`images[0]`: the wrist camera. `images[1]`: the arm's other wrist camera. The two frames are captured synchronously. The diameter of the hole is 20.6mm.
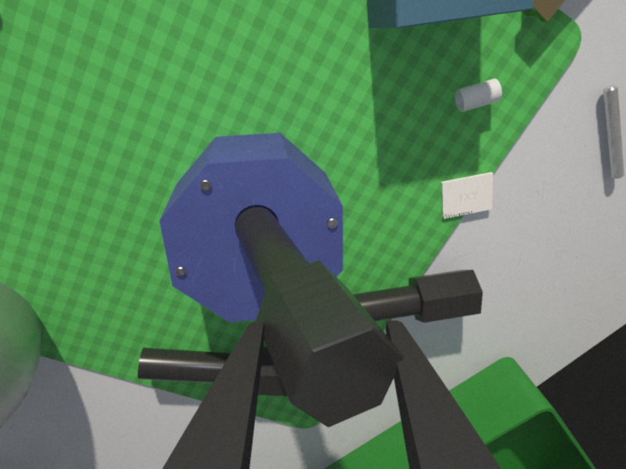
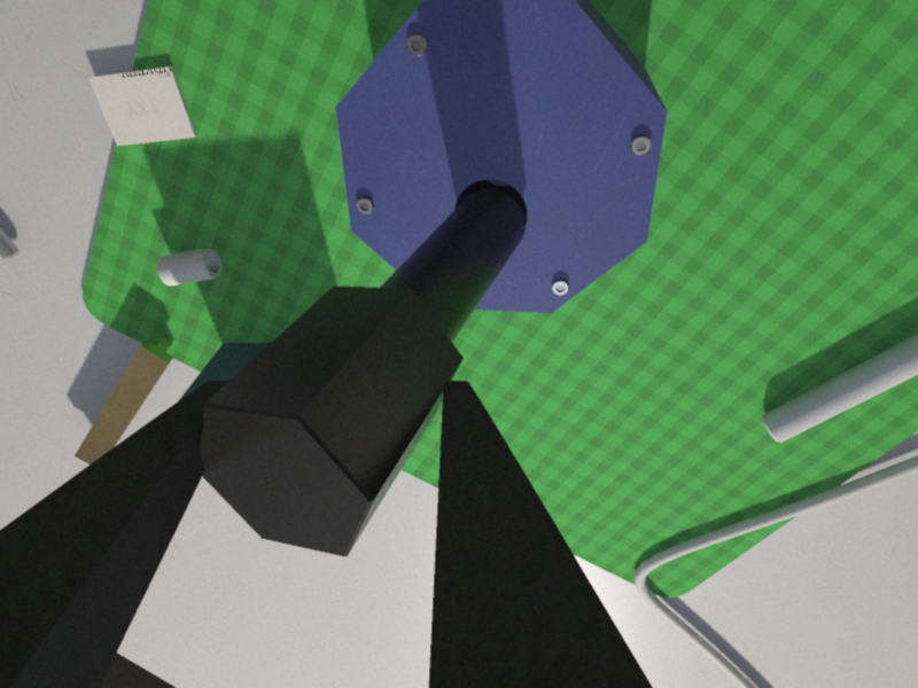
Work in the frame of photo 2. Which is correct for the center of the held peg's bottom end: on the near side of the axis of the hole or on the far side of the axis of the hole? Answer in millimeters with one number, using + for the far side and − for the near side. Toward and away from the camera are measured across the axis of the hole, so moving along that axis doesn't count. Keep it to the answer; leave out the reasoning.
0.7
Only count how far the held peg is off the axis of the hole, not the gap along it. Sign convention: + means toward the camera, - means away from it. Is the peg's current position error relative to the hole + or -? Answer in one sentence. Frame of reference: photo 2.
The error is -.
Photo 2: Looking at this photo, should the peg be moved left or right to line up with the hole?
It should be moved left.
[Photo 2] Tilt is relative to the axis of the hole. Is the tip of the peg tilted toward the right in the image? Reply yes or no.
yes
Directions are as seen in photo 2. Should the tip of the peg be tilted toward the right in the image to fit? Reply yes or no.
no
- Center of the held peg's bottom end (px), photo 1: (255, 226)
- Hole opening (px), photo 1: (257, 225)
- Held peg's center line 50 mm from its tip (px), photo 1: (287, 279)
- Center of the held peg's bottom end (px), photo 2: (491, 222)
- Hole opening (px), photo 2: (490, 215)
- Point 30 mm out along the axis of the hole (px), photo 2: (479, 263)
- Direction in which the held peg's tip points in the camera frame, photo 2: [0.35, -0.53, 0.78]
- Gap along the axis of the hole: 3.3 mm
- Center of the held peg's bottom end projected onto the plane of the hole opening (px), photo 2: (492, 217)
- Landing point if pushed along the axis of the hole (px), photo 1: (255, 223)
